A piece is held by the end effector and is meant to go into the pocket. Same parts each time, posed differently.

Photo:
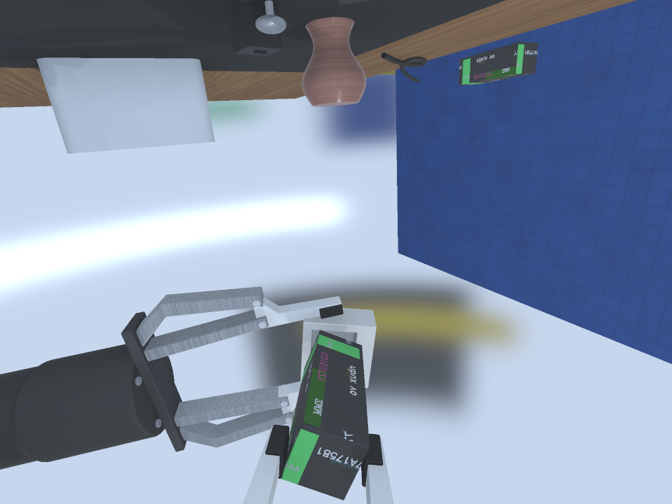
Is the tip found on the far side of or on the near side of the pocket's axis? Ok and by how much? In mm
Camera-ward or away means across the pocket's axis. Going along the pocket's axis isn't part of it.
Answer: Near side, 0.1 mm
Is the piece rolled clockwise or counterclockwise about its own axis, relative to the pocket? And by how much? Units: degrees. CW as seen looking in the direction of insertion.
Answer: Clockwise, 16°
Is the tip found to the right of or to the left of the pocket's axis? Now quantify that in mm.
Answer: 0.0 mm
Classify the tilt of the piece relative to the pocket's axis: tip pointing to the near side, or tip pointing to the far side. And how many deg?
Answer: Far side, 7°
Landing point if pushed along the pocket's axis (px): (333, 350)

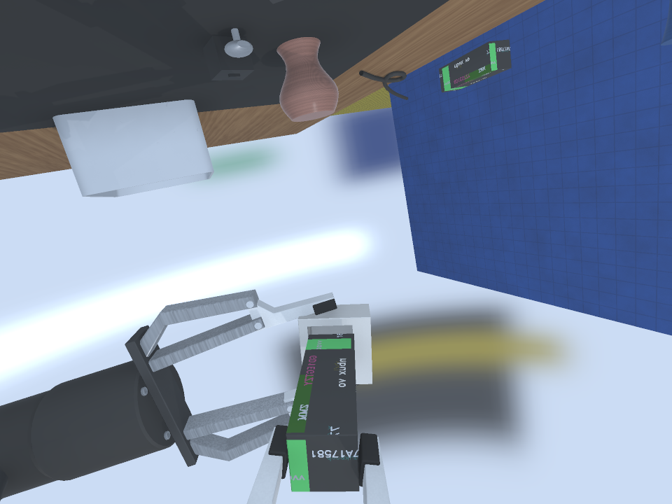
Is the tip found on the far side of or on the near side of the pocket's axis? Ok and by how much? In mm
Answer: Far side, 1.6 mm
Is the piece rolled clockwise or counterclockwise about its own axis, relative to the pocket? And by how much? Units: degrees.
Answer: 0°
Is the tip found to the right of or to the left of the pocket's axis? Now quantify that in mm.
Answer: Right, 1.4 mm
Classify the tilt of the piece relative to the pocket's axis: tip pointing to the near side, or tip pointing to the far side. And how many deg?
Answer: 0°
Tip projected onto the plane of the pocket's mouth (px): (333, 348)

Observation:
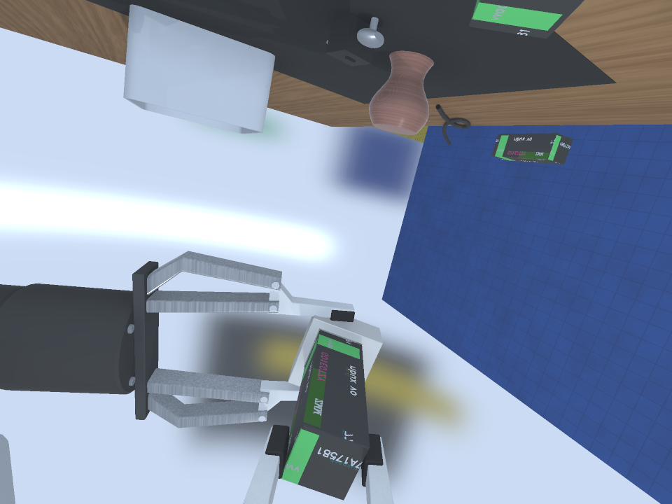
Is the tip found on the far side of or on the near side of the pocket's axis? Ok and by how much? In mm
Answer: Far side, 0.1 mm
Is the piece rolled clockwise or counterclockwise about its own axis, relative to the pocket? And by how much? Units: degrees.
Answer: 0°
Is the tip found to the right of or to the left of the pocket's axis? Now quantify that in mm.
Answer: Right, 0.2 mm
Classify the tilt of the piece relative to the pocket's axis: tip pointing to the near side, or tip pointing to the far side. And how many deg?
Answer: 0°
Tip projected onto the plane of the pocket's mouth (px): (333, 355)

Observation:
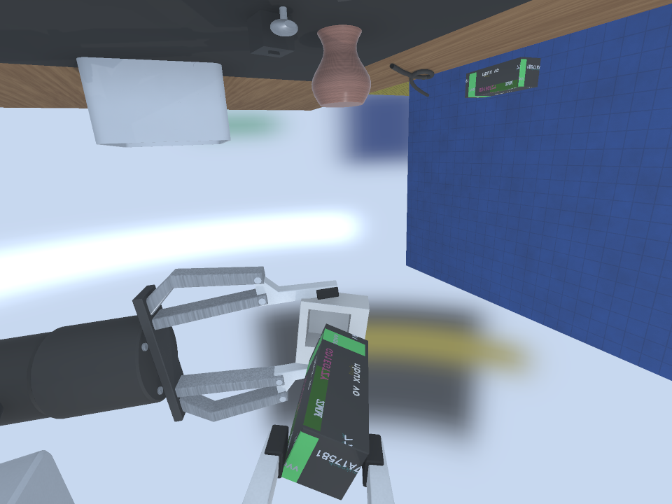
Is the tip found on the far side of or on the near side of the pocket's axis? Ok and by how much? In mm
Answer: Far side, 0.8 mm
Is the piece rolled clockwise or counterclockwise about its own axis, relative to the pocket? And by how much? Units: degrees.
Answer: Clockwise, 16°
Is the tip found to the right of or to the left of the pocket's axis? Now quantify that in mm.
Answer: Right, 8.1 mm
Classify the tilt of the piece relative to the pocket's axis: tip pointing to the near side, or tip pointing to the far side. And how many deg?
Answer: 0°
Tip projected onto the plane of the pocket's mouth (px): (339, 332)

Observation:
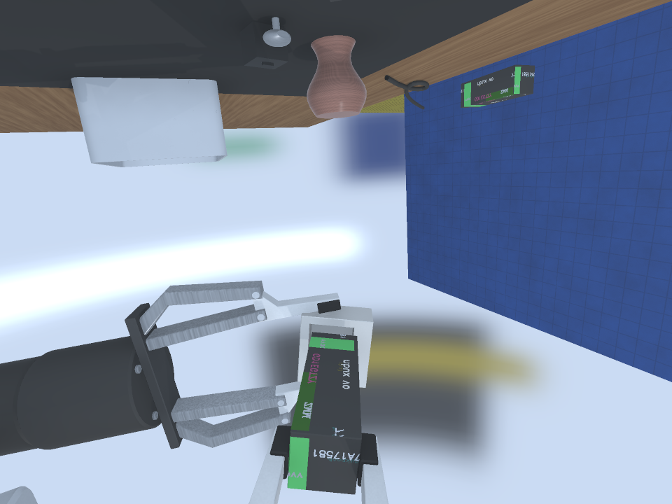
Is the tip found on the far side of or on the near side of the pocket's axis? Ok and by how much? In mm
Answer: Far side, 0.9 mm
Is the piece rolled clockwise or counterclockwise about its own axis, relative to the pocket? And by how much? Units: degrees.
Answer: 0°
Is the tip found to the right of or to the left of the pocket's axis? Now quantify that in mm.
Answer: Right, 2.2 mm
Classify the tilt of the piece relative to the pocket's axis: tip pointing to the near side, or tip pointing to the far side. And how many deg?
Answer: 0°
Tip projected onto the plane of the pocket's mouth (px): (333, 347)

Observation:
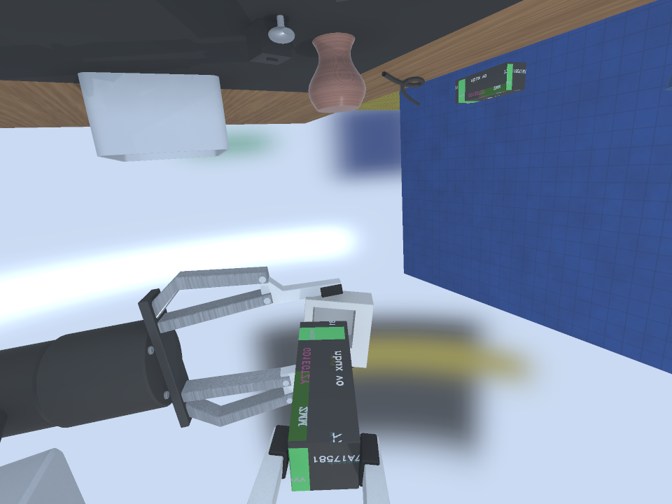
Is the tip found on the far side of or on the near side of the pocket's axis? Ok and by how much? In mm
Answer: Near side, 3.1 mm
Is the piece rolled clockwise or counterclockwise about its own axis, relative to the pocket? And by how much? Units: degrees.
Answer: Counterclockwise, 5°
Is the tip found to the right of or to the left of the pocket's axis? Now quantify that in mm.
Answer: Left, 5.0 mm
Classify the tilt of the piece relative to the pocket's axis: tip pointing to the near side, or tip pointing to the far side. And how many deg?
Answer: Near side, 8°
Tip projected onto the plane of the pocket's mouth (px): (325, 323)

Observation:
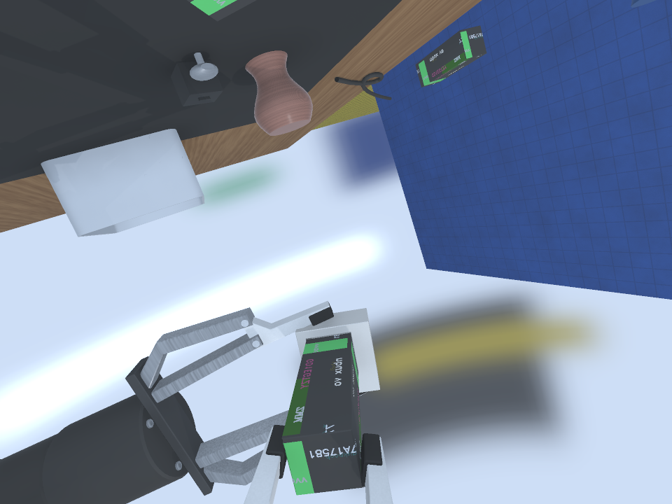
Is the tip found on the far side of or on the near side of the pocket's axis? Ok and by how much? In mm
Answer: Near side, 0.2 mm
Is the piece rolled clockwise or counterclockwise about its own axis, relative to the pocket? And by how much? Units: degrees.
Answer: 0°
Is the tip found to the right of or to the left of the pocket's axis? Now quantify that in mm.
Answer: Right, 0.1 mm
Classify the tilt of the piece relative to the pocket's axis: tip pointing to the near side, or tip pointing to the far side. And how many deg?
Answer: 0°
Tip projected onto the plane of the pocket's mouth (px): (332, 355)

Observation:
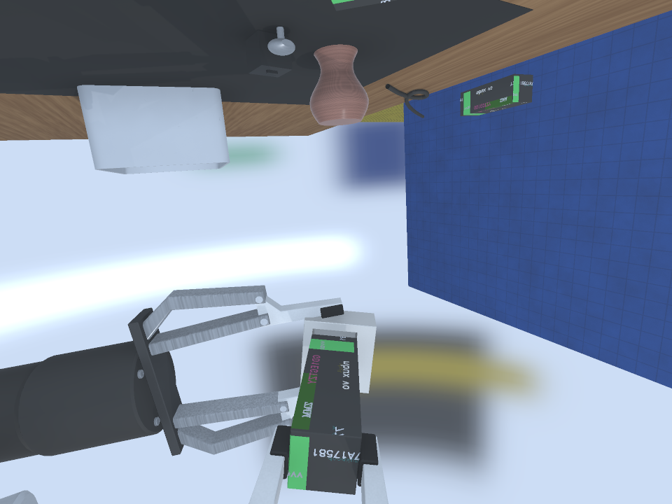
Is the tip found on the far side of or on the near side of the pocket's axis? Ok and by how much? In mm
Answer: 0.0 mm
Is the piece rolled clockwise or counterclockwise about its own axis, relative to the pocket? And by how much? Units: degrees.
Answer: 0°
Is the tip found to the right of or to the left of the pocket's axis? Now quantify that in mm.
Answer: 0.0 mm
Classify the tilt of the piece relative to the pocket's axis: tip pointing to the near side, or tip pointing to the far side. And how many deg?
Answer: 0°
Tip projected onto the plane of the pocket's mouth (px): (333, 350)
